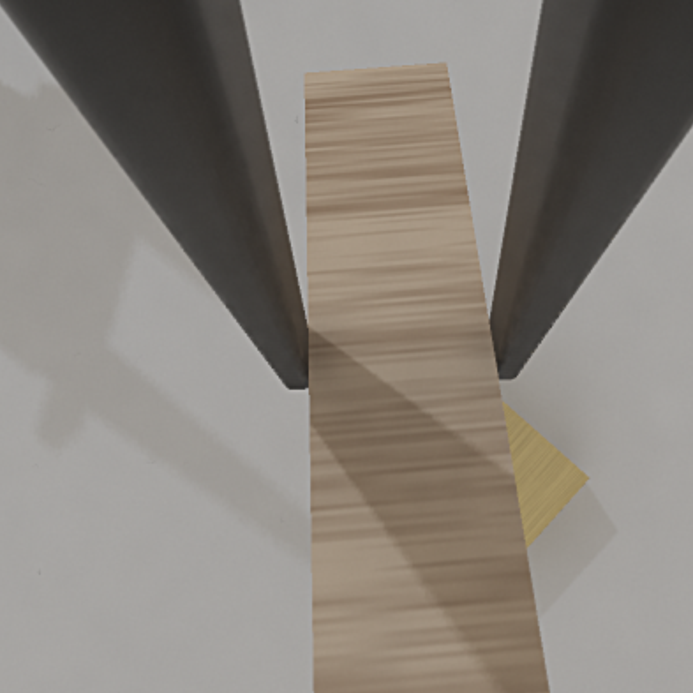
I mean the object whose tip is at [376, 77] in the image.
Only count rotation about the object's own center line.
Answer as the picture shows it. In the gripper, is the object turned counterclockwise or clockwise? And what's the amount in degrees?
2 degrees counterclockwise
